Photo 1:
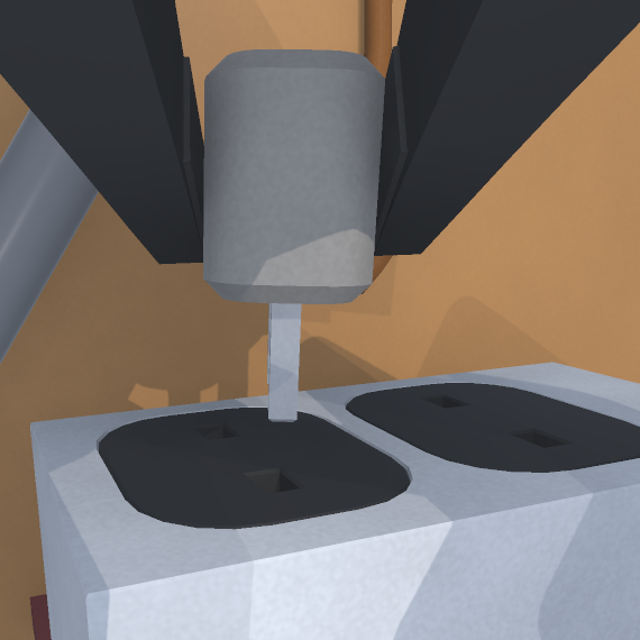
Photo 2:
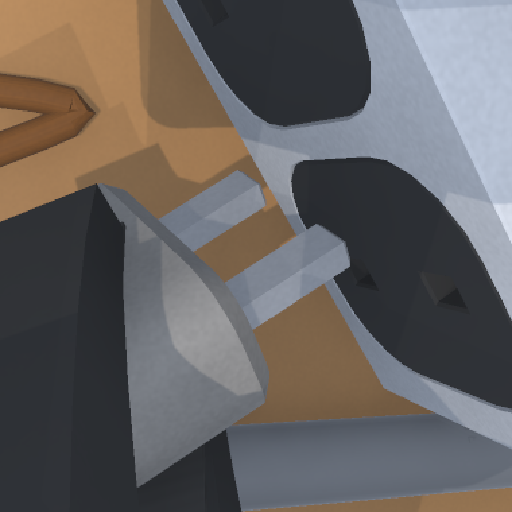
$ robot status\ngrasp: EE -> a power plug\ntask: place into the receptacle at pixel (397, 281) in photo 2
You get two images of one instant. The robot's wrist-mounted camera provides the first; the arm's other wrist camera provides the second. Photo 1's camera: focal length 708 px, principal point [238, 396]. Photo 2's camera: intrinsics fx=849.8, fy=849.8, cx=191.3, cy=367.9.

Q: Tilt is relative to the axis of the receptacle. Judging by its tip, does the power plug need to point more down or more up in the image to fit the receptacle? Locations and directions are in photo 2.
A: up
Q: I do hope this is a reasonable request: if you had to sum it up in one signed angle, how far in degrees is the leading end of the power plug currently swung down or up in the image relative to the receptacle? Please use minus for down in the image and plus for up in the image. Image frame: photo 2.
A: -2°
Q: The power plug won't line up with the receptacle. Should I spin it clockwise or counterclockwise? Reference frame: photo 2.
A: Spin it 22° counterclockwise.
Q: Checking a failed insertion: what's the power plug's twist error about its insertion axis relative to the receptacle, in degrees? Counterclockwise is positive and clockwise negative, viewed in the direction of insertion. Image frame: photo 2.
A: -22°
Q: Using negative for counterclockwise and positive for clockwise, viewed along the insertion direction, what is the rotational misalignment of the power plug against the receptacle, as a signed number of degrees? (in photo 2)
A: +22°
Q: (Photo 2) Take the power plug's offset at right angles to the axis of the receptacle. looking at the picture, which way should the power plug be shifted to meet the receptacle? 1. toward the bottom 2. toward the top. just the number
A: 1
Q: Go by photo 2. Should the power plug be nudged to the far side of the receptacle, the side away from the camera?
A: No
